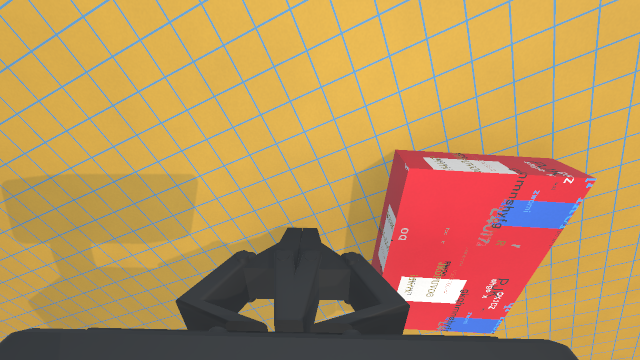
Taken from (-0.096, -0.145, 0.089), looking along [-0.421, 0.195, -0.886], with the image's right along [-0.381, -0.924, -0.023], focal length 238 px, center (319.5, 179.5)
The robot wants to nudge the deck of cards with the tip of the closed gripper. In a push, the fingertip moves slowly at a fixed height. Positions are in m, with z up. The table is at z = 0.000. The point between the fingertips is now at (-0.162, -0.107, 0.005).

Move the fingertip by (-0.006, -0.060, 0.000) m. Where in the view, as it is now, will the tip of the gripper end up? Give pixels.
(437, 212)

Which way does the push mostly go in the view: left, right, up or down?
right

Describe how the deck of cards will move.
It slides, and turns clockwise by about 25° (seen from above).
